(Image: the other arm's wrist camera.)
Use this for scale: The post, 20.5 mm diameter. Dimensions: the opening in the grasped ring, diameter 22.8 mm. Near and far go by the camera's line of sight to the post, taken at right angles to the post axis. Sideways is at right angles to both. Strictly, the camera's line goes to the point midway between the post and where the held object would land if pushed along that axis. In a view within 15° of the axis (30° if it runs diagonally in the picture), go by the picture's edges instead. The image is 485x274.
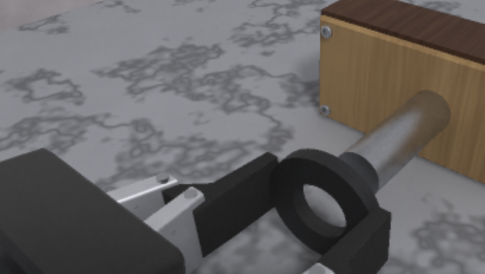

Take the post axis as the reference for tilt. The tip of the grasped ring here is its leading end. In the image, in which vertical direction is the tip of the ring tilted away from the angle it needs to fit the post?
Up

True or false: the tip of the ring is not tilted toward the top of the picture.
False
